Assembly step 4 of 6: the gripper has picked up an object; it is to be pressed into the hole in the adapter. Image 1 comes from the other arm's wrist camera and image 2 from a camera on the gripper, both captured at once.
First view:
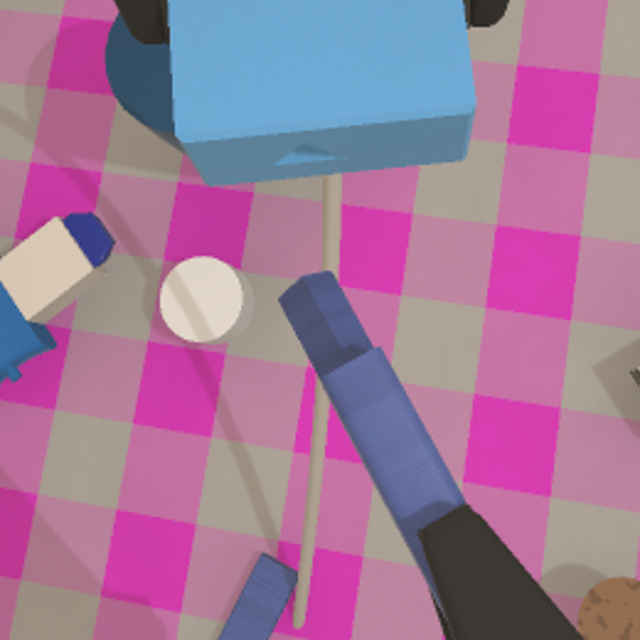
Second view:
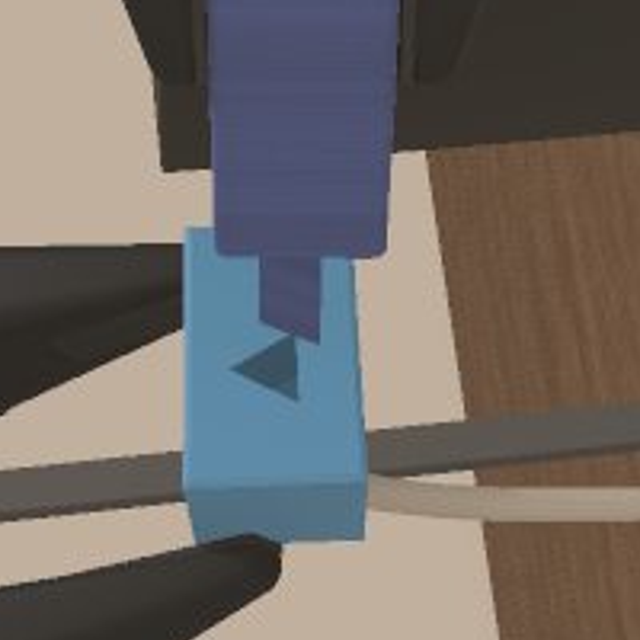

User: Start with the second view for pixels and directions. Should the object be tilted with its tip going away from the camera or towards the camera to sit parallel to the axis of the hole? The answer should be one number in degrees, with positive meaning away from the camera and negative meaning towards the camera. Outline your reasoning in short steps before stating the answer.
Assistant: If it were straight, the object would be seen about 27° from end-on
It's seen about 51° from end-on
Its rear end leans 51 - 27 = 24° away from the camera, so its tip points towards the camera
Final answer: 24

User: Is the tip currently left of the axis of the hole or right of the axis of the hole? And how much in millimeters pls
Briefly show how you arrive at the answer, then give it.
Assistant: Tip at (299, 323), hole at (274, 367)
Gap along the axis ≈ 11.5 mm
Pushed straight in, it lands at (301, 381)
Its miss has a component of 26.0 px right
Scale that way ≈ 10.98 px/mm
Offset = 26.0 / 10.98 = 2.4 mm
Final answer: 2.4 mm right

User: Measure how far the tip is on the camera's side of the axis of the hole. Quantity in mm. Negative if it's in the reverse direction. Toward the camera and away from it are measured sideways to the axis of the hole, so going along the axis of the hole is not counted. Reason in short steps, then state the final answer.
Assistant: The second view: tip at (299, 323), hole at (274, 367)
The first view: tip at (303, 281), hole at (307, 155)
Let g be the gap along the axis, d the offset away from the second view's camera, and s the offset to the right in the second view
s ≈ 2.4 mm
In the second view it looks 3.5 mm out along the axis: 0.43 g + 0.9 d - 0.02 s = 3.5
In the first view it looks 11.7 mm out along the axis: 0.96 g - 0.02 d + 0.29 s = 11.7
Solving: g = 11.4 mm, d = -1.5 mm
Final answer: 1.5

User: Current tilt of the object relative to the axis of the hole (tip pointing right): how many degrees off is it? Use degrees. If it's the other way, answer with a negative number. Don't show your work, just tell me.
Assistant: -2
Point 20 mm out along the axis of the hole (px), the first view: (326, 368)
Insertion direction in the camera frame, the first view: [-0.09, -0.95, 0.30]
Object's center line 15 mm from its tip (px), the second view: (301, 175)
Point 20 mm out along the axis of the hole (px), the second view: (267, 259)
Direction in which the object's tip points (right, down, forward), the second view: [-0.01, 0.82, 0.58]
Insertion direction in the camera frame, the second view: [0.02, 0.52, 0.85]
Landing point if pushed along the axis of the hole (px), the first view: (293, 164)

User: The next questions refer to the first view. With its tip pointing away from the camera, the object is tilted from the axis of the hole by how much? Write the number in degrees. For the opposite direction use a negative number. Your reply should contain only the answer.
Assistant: -1
